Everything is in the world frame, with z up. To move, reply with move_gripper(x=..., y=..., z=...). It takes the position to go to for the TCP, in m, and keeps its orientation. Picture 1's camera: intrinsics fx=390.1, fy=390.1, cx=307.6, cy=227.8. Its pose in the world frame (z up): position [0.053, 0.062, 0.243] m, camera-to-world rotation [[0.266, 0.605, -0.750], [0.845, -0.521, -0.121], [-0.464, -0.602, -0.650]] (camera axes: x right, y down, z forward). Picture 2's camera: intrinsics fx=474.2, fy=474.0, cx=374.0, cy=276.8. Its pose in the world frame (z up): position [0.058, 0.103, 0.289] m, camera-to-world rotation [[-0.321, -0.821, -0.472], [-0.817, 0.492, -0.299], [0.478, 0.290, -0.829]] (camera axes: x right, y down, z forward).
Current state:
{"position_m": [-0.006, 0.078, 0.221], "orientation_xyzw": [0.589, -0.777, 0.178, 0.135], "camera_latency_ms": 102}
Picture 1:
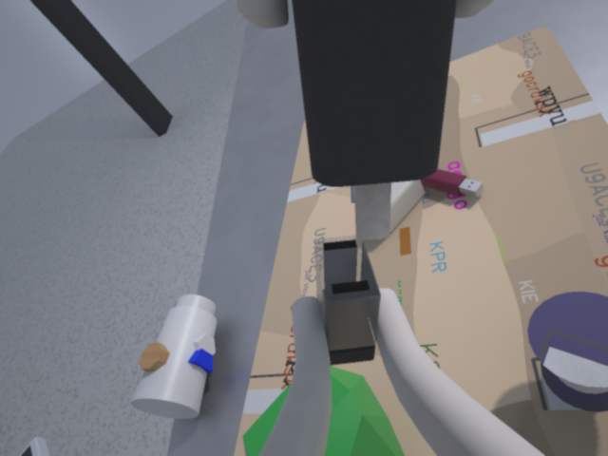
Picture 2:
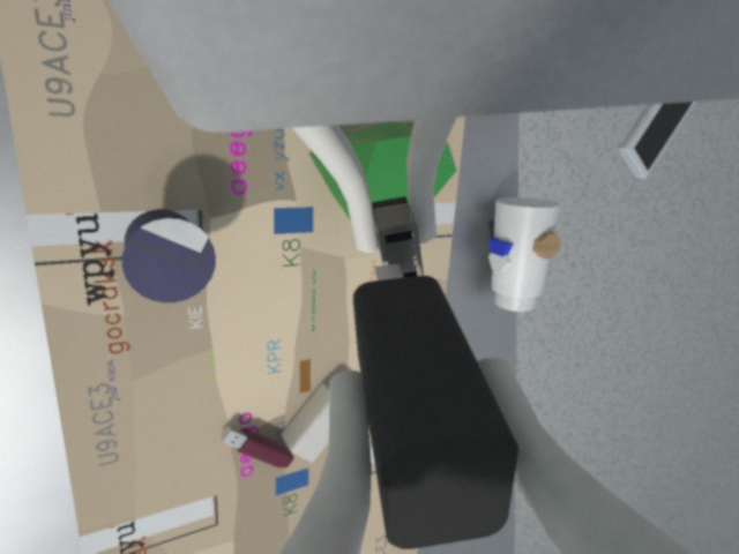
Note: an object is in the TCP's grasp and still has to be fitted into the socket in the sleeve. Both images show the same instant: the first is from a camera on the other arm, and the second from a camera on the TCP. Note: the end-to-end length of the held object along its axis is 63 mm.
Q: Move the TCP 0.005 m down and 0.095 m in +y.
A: move_gripper(x=-0.006, y=0.173, z=0.216)
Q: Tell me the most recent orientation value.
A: [0.589, -0.777, 0.178, 0.135]
